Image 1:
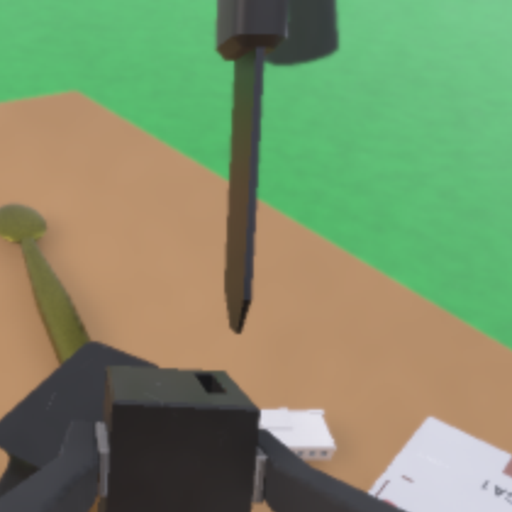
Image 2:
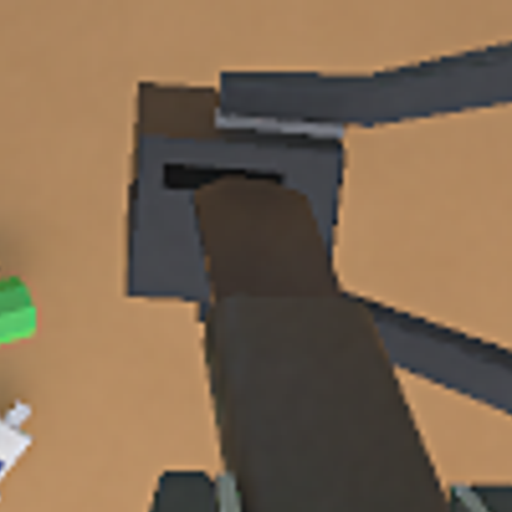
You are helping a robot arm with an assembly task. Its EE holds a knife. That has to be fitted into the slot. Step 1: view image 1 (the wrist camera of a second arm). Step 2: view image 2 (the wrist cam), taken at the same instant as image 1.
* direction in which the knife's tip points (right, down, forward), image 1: [-0.02, 0.98, 0.20]
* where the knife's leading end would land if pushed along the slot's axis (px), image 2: [240, 159]
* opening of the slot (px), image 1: [210, 382]

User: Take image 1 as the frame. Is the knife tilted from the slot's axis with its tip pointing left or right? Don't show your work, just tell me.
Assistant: right

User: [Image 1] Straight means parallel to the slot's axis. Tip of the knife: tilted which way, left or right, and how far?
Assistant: 2.1° to the right
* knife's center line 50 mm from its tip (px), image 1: [247, 81]

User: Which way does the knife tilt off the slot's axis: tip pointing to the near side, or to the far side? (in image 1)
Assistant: far side

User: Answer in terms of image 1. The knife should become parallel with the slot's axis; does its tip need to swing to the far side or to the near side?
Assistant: near side
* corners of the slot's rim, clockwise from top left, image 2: [164, 163], [284, 173], [281, 198], [161, 188]
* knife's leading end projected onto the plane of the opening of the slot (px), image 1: [230, 386]

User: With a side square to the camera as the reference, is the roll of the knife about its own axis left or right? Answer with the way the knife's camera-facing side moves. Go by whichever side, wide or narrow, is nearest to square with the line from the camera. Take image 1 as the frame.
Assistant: right
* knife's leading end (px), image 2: [244, 180]
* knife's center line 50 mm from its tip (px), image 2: [282, 312]
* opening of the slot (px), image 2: [223, 181]
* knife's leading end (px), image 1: [235, 331]
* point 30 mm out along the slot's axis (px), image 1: [222, 242]

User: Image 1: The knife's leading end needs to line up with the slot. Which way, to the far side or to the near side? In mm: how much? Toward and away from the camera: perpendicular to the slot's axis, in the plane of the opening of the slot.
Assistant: far side, 1.6 mm

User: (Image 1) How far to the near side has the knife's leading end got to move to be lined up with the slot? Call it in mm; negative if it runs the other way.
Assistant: -1.6
